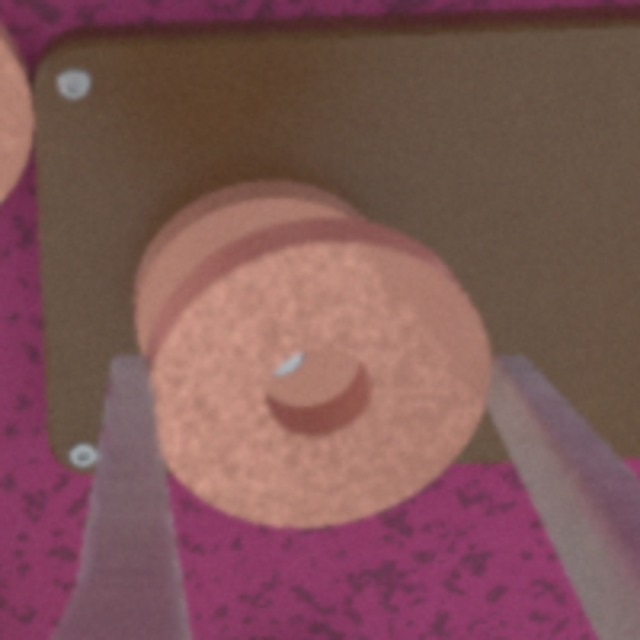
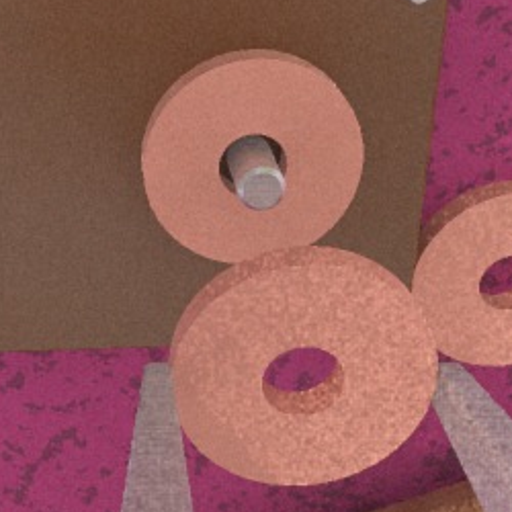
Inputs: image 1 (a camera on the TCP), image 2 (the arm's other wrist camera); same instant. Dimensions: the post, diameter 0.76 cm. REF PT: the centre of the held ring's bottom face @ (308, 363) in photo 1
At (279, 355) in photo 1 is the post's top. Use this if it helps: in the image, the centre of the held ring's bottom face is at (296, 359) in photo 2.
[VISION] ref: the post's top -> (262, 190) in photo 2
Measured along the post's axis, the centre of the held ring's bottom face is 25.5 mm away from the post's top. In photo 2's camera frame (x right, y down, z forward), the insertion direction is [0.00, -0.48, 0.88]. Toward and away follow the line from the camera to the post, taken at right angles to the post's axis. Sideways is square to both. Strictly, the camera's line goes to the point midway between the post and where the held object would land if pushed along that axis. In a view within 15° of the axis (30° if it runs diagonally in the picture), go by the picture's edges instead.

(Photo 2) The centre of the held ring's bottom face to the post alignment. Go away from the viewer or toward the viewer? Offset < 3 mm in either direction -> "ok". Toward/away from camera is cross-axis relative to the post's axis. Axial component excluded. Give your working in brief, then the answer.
Photo 2: leading end at (296, 359), post at (262, 190)
Photo 1: leading end at (308, 363), post at (279, 355)
Let g be the gap along the axis, d the offset away from photo 2's camera, and s the offset to the right in photo 2
s ≈ -3.8 mm
In photo 2 it looks 24.4 mm out along the axis: 0.42 g + 0.91 d + 0.02 s = 24.4
In photo 1 it looks 1.7 mm out along the axis: 0.56 g - 0.83 d + 0.05 s = 1.7
Solving: g = 25.7 mm, d = 15.0 mm
So: Toward
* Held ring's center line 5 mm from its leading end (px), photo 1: (317, 389)
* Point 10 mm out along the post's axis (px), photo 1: (291, 398)
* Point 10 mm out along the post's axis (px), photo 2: (272, 217)
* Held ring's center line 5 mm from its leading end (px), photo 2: (302, 378)
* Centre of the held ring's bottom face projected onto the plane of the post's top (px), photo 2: (268, 276)
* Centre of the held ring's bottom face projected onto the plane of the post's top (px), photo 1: (271, 254)
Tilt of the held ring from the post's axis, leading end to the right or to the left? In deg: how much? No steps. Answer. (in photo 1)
Left, 1°
